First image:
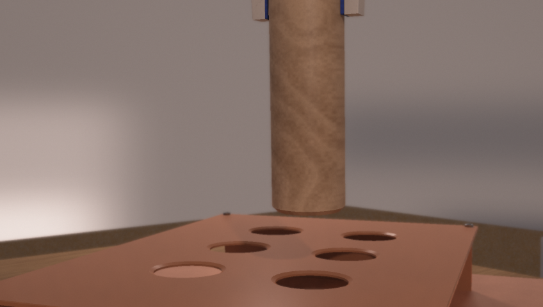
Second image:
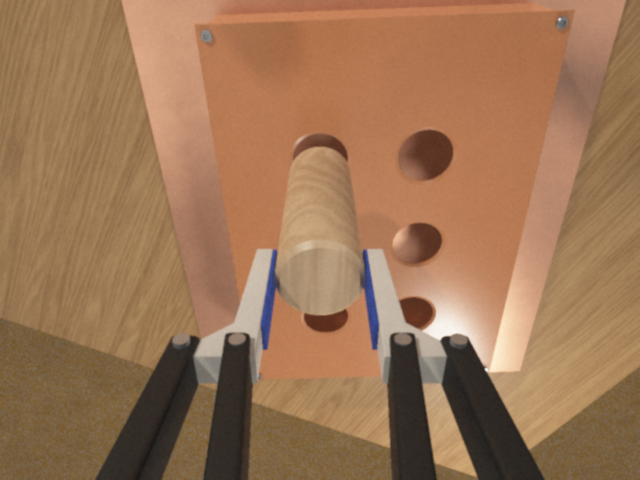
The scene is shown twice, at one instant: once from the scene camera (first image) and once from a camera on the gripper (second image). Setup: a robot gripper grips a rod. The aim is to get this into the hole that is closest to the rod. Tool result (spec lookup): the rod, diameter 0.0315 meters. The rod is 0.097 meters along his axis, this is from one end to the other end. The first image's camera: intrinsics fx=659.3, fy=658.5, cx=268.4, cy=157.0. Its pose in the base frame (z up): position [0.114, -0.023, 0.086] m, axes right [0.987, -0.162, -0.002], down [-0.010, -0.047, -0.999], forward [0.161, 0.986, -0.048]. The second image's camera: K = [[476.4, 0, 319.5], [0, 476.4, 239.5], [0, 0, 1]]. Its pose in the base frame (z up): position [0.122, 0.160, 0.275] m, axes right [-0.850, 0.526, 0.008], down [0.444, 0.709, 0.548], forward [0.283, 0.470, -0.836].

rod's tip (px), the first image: (308, 209)
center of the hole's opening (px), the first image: (311, 279)
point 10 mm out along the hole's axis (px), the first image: (311, 256)
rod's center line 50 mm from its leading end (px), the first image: (307, 92)
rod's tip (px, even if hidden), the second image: (319, 174)
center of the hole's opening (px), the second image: (320, 160)
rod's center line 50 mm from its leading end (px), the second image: (319, 219)
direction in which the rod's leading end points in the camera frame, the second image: [0.00, -0.50, 0.87]
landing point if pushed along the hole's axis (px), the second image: (319, 150)
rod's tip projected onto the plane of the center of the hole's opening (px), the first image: (308, 282)
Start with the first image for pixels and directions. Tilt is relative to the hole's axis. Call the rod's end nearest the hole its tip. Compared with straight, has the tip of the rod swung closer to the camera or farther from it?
farther
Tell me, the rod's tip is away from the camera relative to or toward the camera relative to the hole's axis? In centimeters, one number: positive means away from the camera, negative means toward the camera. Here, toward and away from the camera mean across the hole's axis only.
-0.59
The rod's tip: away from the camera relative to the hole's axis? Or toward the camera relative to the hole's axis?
toward
